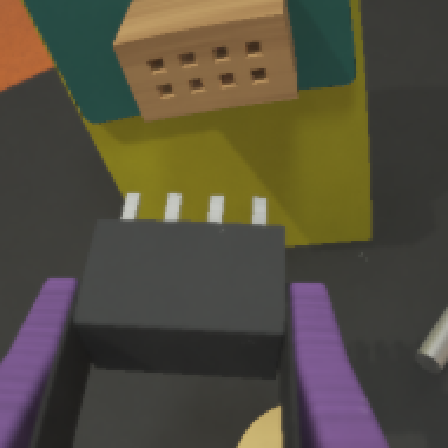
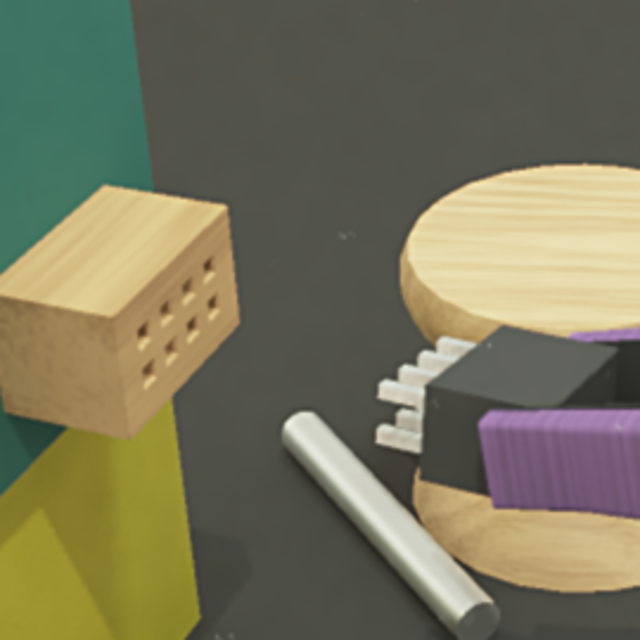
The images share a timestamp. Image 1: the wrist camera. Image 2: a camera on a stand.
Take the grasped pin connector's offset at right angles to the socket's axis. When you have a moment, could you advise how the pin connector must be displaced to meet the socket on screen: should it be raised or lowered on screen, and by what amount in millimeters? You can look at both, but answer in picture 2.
Raised, 3.9 mm
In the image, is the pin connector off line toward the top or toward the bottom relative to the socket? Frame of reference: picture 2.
Toward the bottom
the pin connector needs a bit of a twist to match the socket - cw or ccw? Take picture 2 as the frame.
ccw
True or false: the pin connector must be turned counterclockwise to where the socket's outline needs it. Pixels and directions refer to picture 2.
True
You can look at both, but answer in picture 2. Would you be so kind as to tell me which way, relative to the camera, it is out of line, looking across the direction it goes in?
Away from the camera
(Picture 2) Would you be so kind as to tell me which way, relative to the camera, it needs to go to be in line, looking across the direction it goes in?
Toward the camera
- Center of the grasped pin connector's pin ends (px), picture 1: [197, 212]
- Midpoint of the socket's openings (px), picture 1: [207, 70]
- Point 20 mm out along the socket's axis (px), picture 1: [200, 117]
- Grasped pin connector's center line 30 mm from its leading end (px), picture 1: [180, 348]
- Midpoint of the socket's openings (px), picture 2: [180, 320]
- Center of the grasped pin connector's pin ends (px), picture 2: [410, 388]
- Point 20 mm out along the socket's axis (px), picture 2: [279, 339]
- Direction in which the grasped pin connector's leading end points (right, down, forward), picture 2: [-0.88, -0.18, 0.43]
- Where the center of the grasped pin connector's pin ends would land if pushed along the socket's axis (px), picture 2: [183, 343]
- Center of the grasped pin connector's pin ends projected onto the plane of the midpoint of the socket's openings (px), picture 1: [212, 85]
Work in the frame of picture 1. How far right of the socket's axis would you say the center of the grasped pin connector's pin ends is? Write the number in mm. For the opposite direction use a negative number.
+1.8
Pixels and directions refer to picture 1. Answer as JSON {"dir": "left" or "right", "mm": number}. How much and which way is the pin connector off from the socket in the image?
{"dir": "right", "mm": 1.8}
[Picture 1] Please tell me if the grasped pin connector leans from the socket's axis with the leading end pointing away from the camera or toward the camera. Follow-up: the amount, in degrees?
Toward, 1.1°
